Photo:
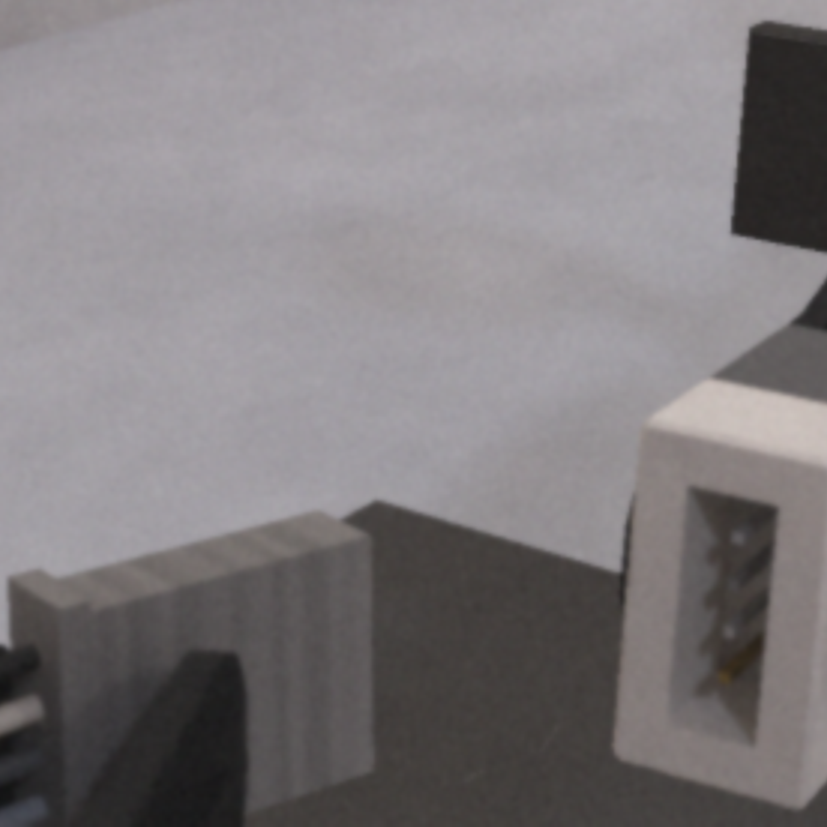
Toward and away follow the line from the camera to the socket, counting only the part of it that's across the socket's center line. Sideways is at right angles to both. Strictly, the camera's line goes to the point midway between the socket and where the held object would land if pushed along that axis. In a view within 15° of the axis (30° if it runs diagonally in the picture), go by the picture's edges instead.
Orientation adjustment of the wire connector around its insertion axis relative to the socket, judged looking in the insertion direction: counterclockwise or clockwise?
clockwise

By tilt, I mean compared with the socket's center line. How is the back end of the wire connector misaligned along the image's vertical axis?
Tilted up

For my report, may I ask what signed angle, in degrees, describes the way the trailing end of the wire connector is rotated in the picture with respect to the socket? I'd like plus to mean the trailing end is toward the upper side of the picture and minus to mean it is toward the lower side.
+17°

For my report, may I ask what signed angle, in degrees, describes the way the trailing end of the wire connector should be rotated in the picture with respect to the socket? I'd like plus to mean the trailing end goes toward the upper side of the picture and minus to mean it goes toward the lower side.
-17°

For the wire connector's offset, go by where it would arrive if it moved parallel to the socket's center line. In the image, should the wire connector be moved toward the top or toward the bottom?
Bottom

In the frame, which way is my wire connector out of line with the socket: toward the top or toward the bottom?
top

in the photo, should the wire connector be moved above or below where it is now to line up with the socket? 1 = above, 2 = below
2

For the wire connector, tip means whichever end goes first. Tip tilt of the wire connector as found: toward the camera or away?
As found, the tip is tilted 20° toward the camera.

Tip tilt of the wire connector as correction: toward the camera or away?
As correction, the tip should be tilted 20° away from the camera.

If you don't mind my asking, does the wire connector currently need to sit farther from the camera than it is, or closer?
closer

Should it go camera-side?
Yes.
